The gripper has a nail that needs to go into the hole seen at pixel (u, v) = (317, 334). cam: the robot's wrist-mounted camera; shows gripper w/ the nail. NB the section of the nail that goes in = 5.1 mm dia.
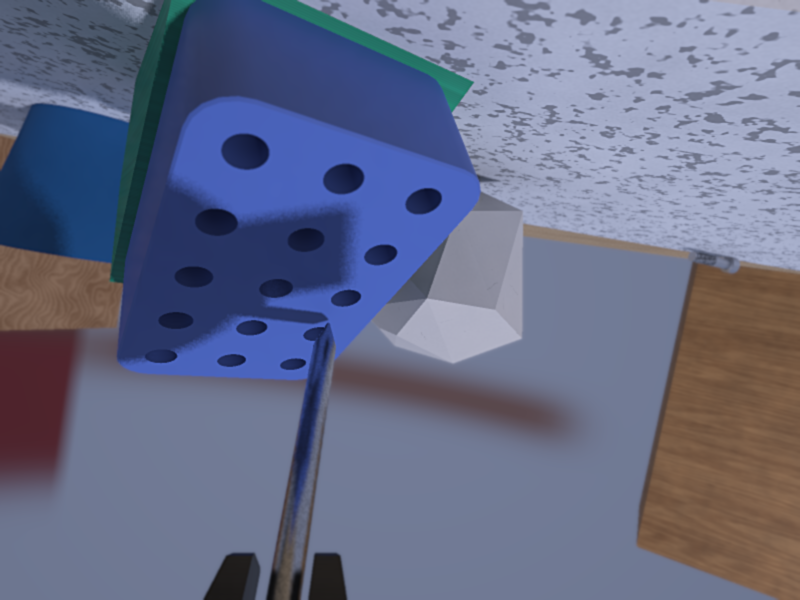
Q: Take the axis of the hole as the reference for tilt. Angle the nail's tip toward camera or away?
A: toward
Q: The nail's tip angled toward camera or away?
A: away
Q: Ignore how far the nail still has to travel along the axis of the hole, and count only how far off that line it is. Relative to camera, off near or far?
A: Near
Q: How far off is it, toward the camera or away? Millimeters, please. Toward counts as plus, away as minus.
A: +6 mm
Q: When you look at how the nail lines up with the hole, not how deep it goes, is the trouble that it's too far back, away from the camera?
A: No
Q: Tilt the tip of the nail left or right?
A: Left
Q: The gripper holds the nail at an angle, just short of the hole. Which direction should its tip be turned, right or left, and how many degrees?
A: Left, 12 degrees
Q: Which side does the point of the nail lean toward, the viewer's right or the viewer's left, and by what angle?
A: The viewer's right, 12°
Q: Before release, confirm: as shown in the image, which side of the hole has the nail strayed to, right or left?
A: Right
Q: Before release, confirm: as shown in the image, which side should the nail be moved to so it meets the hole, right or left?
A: Left
